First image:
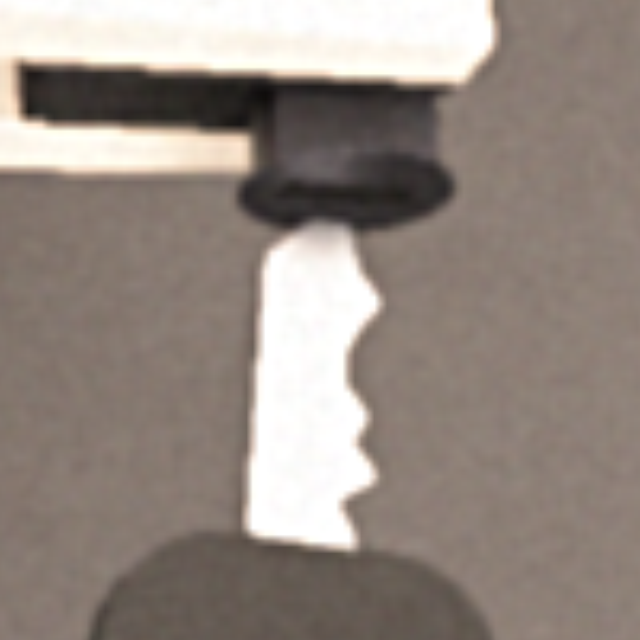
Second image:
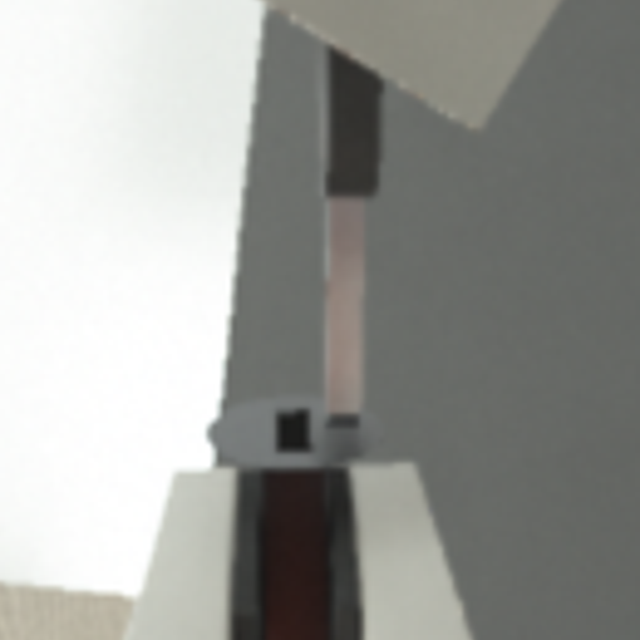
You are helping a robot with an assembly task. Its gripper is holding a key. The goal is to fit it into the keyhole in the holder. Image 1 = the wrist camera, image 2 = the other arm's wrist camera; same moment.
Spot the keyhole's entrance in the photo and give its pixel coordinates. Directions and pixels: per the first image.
[346, 192]
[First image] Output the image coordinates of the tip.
[325, 229]
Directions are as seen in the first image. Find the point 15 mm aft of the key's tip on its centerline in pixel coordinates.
[311, 447]
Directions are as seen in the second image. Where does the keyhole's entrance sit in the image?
[292, 431]
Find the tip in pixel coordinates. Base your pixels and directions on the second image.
[341, 419]
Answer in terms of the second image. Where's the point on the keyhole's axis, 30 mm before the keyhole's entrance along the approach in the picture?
[284, 53]
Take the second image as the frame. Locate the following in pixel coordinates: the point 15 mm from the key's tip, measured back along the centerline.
[344, 245]
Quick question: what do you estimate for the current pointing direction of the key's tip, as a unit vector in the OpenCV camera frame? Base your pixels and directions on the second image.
[-0.02, 0.85, 0.53]
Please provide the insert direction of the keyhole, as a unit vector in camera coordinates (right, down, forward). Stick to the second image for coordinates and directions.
[0.00, 0.90, 0.43]
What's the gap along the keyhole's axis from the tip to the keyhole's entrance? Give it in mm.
1 mm
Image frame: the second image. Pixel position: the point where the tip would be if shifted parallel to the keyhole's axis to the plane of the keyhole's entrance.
[341, 431]
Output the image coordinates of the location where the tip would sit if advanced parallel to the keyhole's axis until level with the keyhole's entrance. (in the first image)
[324, 214]
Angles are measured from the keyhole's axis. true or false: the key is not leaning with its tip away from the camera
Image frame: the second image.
false
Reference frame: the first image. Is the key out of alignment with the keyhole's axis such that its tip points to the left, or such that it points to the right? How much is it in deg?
6° right
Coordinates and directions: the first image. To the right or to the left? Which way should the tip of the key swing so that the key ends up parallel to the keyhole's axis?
Left
